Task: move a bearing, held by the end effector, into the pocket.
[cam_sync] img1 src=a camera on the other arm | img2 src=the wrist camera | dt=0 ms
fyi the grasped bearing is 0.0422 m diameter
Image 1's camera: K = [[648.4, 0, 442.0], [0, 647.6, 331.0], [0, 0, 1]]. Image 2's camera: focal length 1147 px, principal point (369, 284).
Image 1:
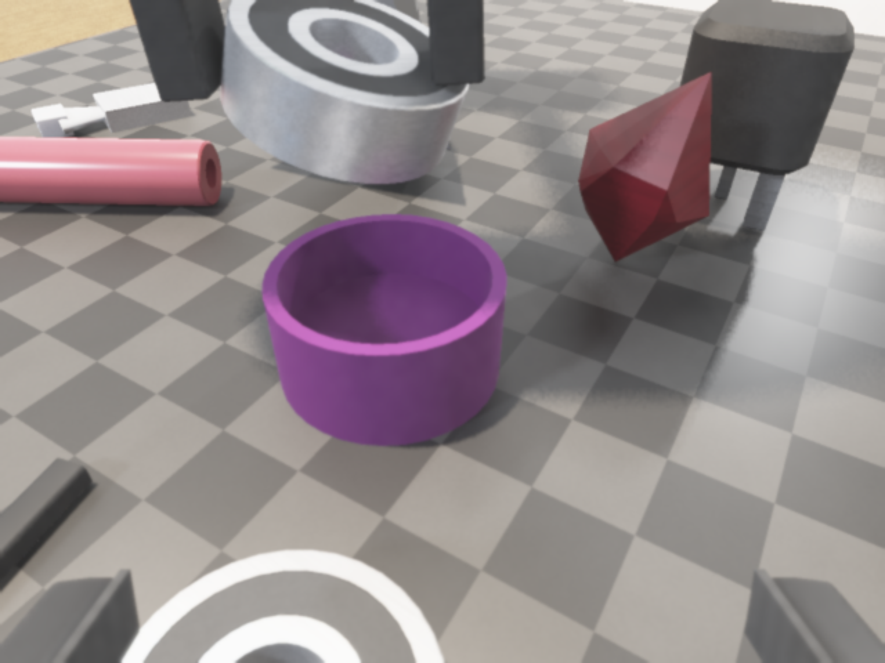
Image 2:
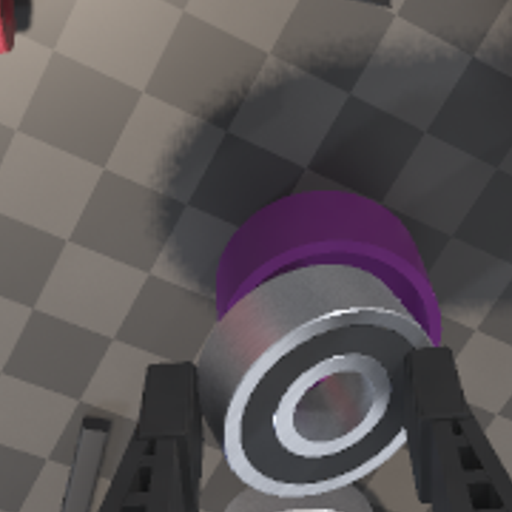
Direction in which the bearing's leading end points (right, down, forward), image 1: [-0.31, 0.67, 0.68]
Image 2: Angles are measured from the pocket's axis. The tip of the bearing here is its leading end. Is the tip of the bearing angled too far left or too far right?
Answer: Too far left
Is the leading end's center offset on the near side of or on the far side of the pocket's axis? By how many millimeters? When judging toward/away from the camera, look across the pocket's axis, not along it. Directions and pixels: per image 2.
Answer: Near side, 14.6 mm
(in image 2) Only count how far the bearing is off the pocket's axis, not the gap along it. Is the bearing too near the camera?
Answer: Yes
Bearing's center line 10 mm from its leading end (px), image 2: (324, 392)
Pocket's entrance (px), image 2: (331, 339)
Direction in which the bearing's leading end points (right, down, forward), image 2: [-0.44, -0.54, 0.72]
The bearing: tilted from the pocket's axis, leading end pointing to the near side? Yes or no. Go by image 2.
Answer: Yes
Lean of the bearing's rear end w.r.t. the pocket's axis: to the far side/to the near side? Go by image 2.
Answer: Far side
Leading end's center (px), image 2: (302, 360)
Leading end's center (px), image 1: (338, 115)
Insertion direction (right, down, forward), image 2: [-0.15, -0.50, 0.85]
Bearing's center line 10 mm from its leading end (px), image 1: (349, 64)
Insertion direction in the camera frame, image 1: [-0.01, 0.77, 0.64]
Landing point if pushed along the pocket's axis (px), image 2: (289, 287)
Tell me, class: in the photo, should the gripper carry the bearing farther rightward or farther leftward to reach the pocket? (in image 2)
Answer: It should carry it farther rightward.
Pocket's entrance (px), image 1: (385, 274)
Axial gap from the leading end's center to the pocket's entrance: 26.9 mm
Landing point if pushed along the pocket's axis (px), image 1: (350, 237)
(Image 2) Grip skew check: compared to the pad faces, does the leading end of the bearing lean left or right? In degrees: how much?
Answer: Left, 21°
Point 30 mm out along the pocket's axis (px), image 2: (350, 423)
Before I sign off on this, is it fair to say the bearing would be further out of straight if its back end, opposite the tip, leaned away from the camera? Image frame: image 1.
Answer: No
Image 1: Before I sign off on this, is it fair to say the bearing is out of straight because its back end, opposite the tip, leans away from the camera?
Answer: No
